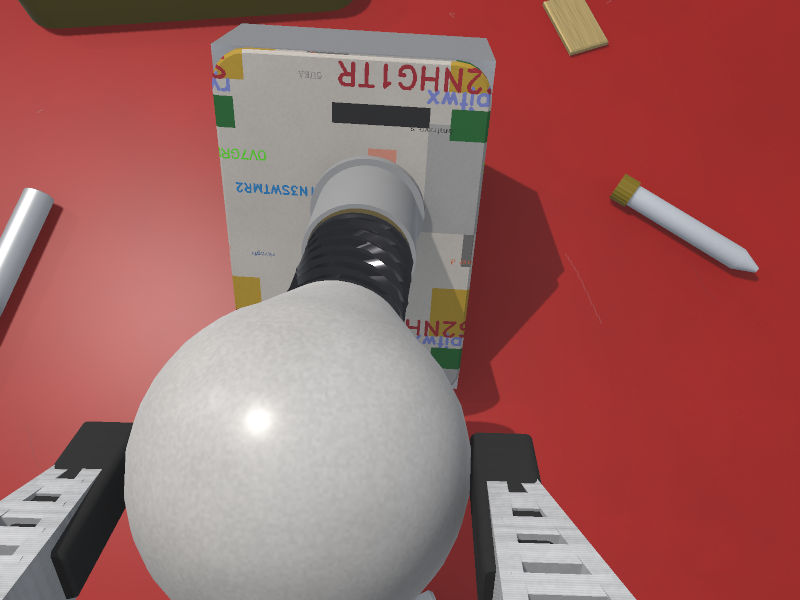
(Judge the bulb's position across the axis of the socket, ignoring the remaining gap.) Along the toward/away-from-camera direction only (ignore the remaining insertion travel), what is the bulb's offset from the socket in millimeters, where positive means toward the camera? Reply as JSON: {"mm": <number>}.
{"mm": 7.4}

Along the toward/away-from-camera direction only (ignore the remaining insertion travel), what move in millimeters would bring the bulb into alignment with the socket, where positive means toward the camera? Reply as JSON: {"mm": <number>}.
{"mm": -7.4}

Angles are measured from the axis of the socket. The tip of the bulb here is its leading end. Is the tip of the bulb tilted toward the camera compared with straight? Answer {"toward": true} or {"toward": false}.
{"toward": true}

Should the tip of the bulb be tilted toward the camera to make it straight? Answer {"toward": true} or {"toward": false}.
{"toward": false}

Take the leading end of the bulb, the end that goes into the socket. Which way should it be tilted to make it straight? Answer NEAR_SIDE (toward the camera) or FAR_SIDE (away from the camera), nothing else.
FAR_SIDE

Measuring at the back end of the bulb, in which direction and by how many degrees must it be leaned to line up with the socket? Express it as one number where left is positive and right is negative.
-2°
